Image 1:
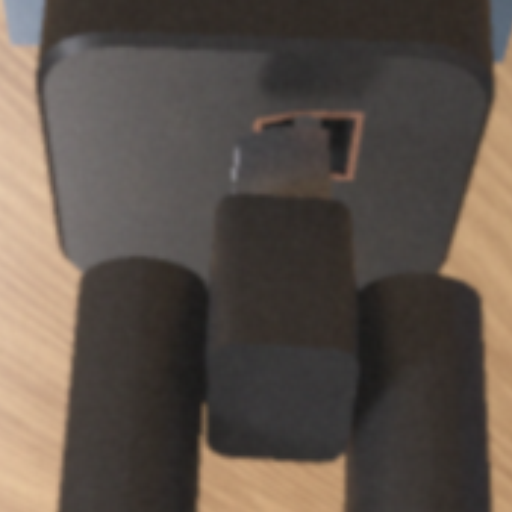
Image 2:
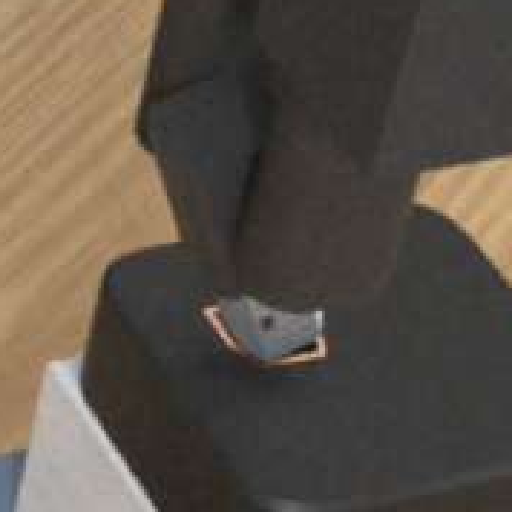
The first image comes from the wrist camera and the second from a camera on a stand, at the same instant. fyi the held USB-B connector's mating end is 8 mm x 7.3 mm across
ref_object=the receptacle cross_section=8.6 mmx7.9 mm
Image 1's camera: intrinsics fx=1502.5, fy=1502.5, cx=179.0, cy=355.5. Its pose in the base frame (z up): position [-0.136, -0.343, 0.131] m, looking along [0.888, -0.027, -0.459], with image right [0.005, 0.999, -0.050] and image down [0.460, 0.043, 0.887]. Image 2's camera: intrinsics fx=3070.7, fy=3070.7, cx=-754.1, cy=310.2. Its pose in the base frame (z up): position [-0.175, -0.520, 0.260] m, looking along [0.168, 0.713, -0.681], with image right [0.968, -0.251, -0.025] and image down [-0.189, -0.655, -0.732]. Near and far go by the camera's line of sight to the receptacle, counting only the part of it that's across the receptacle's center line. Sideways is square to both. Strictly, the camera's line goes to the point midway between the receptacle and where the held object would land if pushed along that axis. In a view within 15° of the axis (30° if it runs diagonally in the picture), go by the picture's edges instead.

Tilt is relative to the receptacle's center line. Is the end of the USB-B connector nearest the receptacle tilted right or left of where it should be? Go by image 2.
right
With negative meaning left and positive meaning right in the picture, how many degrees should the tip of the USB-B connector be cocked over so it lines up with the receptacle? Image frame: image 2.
-18°
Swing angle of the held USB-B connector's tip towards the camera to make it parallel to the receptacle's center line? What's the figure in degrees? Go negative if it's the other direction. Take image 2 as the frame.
+15
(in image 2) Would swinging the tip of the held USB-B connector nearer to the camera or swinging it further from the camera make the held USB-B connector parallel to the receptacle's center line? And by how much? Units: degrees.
Nearer, 15 degrees
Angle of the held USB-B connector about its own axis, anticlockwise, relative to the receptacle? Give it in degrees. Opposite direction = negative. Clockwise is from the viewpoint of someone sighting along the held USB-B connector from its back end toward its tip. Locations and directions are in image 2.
-2
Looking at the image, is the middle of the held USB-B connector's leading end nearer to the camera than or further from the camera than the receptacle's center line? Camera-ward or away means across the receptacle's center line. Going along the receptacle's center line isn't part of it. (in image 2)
Nearer
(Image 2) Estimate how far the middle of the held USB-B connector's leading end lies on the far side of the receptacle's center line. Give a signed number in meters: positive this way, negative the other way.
-0.0026
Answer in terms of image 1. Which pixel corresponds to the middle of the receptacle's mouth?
(305, 145)
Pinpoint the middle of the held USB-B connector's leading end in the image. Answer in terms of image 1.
(278, 166)
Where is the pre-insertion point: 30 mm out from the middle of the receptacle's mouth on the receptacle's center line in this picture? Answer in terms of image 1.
(301, 471)
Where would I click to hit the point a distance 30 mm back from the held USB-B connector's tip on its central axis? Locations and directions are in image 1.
(280, 404)
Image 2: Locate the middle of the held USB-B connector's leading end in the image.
(277, 324)
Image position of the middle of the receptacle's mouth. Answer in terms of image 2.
(270, 330)
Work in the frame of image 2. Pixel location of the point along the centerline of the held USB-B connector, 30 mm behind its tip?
(218, 120)
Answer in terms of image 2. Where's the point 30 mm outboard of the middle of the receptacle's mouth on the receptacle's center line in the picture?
(338, 85)
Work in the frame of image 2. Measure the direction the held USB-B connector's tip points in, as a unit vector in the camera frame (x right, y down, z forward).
[0.40, 0.60, 0.69]
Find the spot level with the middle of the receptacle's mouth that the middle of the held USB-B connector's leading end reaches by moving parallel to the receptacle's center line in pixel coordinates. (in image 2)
(270, 349)
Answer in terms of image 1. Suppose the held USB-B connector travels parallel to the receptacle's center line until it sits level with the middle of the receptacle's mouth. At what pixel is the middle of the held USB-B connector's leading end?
(279, 135)
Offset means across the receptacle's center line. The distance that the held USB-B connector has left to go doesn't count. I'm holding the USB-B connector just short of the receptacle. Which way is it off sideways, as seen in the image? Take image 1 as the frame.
Left.
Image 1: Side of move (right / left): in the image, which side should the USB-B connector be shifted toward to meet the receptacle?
Right
